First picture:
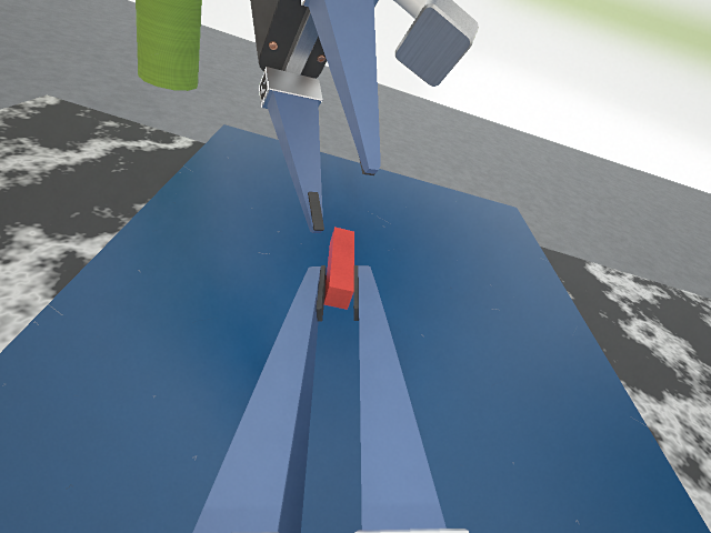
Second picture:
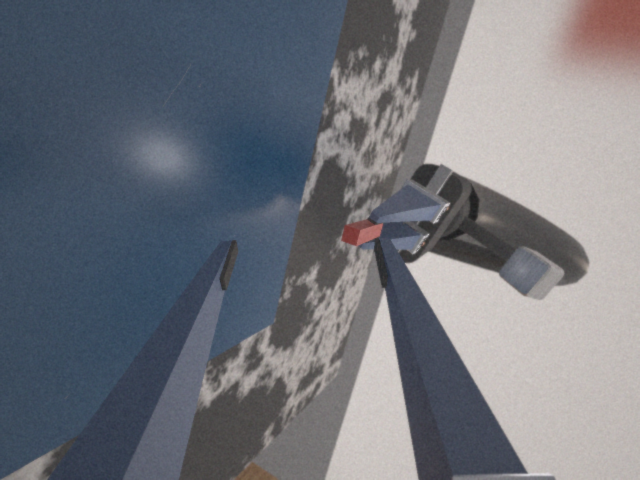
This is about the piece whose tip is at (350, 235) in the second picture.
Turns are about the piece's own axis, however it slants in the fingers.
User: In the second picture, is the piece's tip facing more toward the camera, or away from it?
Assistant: Toward

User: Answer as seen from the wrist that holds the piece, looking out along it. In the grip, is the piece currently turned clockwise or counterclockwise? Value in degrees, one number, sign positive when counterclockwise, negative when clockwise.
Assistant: -16.4

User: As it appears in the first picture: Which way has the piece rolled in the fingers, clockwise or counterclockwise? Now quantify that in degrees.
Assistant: 16.4 degrees clockwise

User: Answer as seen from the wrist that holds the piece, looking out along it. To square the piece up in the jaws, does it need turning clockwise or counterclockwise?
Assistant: Counterclockwise
